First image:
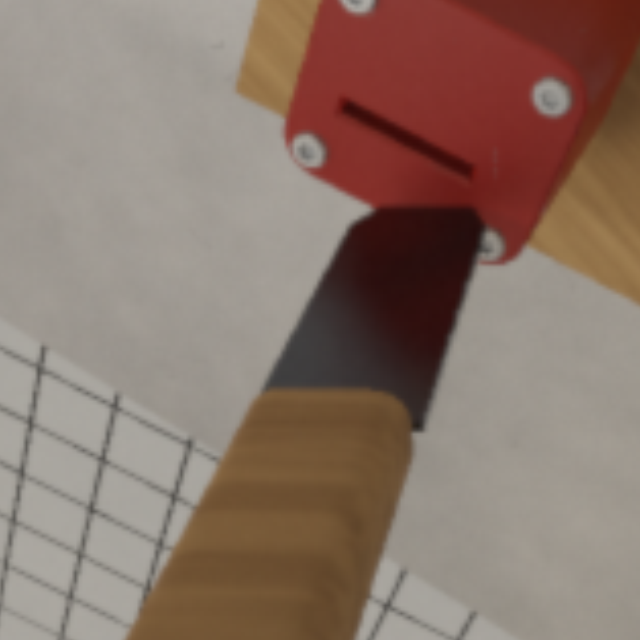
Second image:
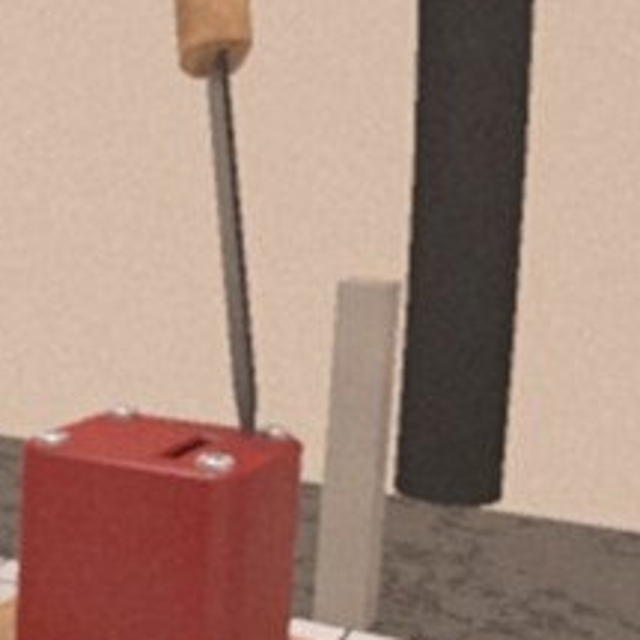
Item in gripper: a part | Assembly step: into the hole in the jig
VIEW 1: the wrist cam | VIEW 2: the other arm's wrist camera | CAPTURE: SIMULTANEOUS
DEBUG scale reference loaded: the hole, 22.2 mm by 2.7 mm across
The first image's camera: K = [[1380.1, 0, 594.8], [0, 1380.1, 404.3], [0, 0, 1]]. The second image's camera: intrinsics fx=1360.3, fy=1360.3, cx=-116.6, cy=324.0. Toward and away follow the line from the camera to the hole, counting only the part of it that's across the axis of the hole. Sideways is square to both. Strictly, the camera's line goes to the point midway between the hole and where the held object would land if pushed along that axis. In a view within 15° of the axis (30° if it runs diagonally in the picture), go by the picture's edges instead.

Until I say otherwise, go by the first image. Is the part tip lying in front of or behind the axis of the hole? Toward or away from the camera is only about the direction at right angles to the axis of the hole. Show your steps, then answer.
The first image: tip at (426, 208), hole at (406, 141)
The second image: tip at (248, 435), hole at (188, 446)
Let g be the gap along the axis, d the offset away from the first image's camera, and s the offset to the right in the first image
s ≈ 8.8 mm
In the first image it looks 5.8 mm out along the axis: 0.58 g + 0.82 d - 0.03 s = 5.8
In the second image it looks 2.5 mm out along the axis: 0.98 g - 0.11 d + 0.17 s = 2.5
Solving: g = 1.7 mm, d = 6.2 mm
So: Behind
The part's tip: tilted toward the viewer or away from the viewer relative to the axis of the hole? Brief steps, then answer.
If it were straight, the part would be seen about 37° from end-on
It's seen about 24° from end-on
Its tail end leans 37 - 24 = 13° toward the viewer, so its tip points away from the viewer
So: Away
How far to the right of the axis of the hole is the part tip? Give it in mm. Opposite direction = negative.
8.8
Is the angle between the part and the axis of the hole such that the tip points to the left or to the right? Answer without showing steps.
Left
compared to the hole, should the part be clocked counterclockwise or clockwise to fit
clockwise
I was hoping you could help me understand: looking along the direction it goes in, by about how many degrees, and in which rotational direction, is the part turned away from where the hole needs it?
25° counterclockwise
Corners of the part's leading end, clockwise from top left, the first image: (379, 206), (473, 206), (473, 210), (380, 210)
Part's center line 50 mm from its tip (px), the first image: (362, 361)
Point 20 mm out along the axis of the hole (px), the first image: (353, 203)
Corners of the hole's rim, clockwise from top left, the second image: (157, 455), (203, 434), (217, 436), (172, 458)
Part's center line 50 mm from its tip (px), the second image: (223, 152)
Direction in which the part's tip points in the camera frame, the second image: [0.06, 0.99, -0.11]
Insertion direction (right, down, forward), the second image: [-0.03, 0.99, 0.12]
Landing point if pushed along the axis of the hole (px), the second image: (247, 446)
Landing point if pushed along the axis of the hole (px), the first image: (430, 202)
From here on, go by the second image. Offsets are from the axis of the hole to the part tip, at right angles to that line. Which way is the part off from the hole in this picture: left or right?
right
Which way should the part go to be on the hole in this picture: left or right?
left
